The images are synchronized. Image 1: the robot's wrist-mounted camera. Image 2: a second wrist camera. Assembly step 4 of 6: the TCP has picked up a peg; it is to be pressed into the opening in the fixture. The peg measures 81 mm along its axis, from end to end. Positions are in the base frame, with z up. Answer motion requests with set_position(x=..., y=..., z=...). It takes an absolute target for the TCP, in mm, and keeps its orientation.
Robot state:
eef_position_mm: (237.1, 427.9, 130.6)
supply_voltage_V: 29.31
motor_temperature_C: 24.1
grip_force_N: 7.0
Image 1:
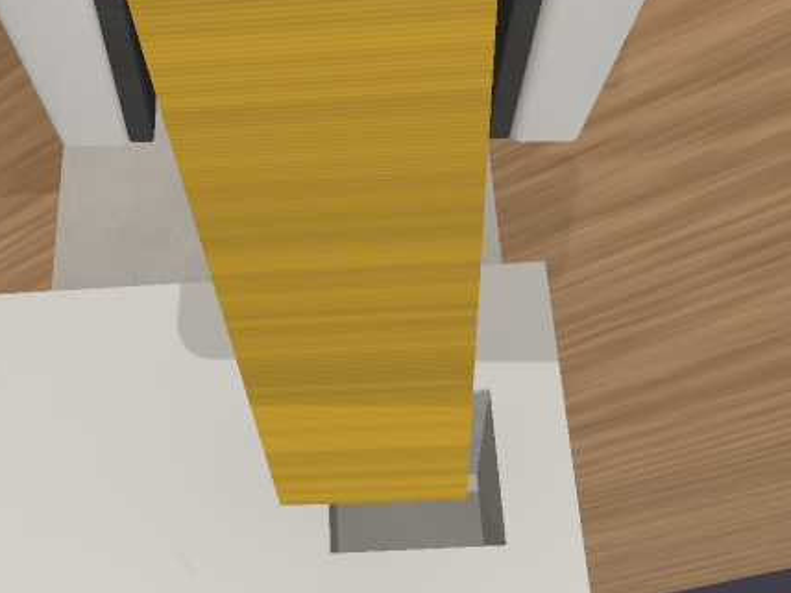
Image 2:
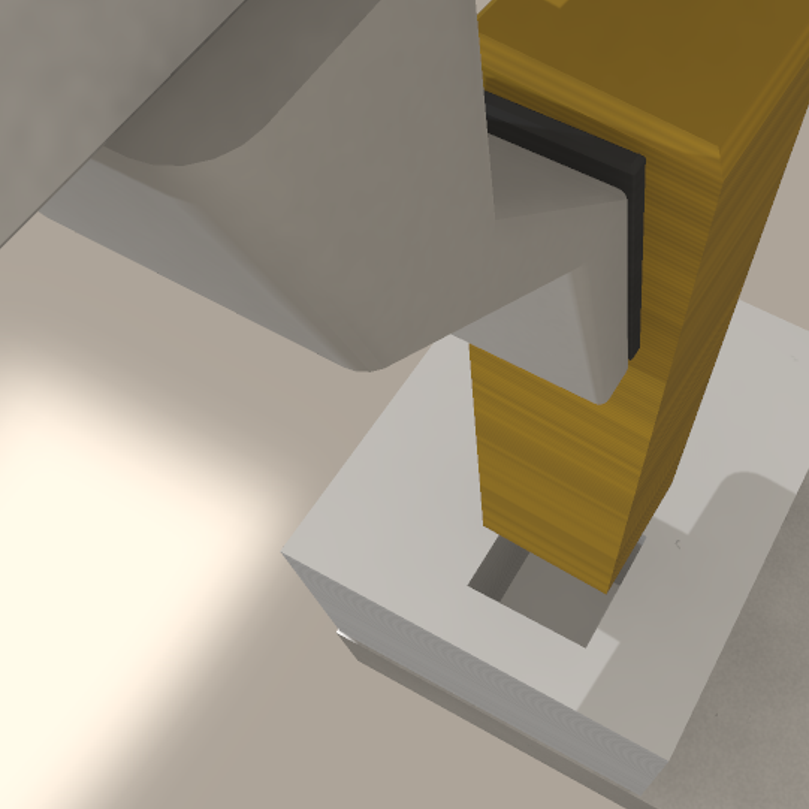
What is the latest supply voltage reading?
29.31 V
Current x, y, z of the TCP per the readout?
(237.1, 427.9, 130.6)
